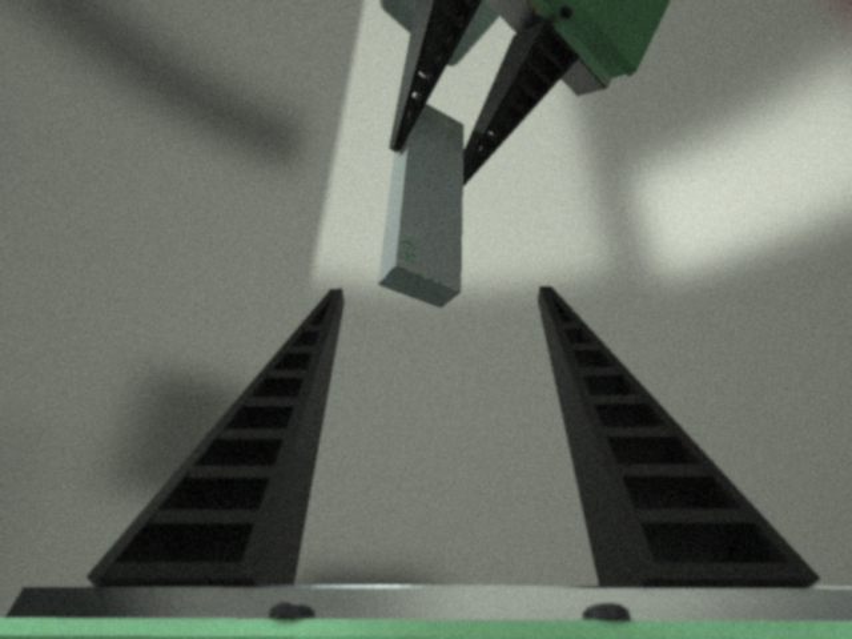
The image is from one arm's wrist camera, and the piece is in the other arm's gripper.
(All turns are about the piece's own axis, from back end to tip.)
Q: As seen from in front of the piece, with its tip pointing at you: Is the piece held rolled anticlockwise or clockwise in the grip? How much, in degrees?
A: 9° anticlockwise
